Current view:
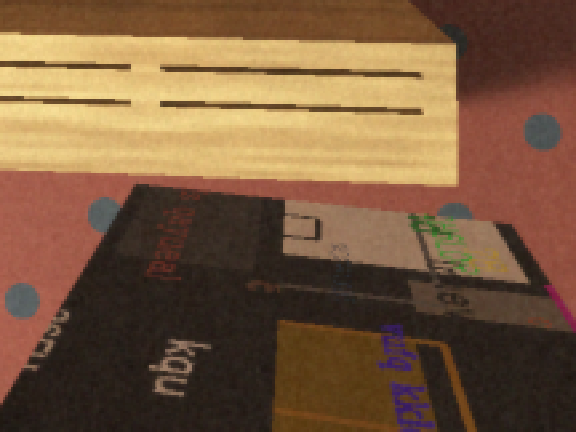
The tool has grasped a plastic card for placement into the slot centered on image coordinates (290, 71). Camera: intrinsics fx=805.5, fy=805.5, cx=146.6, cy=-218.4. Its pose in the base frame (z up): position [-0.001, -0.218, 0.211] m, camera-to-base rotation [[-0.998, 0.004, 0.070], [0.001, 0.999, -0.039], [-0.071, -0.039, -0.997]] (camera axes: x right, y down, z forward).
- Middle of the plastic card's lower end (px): x=315, y=205
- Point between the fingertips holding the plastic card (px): x=306, y=389
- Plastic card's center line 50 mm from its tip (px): x=324, y=409
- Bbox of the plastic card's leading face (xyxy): [144, 183, 500, 229]
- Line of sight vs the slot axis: 18 degrees
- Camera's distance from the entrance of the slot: 18.1 cm
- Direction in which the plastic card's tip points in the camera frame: [0.19, 0.15, 0.97]
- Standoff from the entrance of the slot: 49 mm
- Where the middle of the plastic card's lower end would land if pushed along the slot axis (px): x=282, y=91

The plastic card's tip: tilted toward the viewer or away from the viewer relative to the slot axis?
Away

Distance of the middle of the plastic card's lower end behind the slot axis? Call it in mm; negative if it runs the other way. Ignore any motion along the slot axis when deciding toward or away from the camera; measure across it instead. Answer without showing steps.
+3

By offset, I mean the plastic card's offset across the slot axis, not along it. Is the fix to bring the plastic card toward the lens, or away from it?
Toward the lens, 3 mm.

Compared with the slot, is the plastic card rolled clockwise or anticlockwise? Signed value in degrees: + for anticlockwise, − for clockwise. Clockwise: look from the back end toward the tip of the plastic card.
-1

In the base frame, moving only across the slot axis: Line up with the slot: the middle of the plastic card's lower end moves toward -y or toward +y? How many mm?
-y, 4 mm

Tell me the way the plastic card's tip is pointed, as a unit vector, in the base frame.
[-0.12, 0.12, -0.99]

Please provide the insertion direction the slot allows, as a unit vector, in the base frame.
[0.00, 0.00, -1.00]

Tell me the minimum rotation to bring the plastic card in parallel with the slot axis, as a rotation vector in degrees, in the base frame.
[-7, -7, 0]
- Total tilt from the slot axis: 10 degrees
